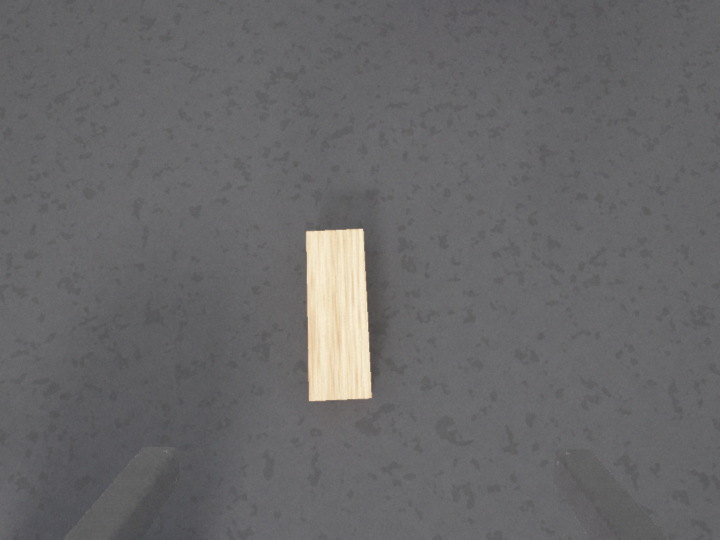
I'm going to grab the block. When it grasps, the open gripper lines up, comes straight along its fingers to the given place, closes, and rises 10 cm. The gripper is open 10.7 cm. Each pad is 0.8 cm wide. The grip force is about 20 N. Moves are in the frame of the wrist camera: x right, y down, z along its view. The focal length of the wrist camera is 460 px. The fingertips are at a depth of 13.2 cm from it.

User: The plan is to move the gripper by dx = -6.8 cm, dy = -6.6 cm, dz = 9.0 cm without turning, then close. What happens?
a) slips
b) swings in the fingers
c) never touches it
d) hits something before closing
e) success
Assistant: d

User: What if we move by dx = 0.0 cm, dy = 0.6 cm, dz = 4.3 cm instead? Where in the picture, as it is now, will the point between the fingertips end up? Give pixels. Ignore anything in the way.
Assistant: (364, 433)

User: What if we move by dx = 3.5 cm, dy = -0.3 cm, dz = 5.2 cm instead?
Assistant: (452, 401)
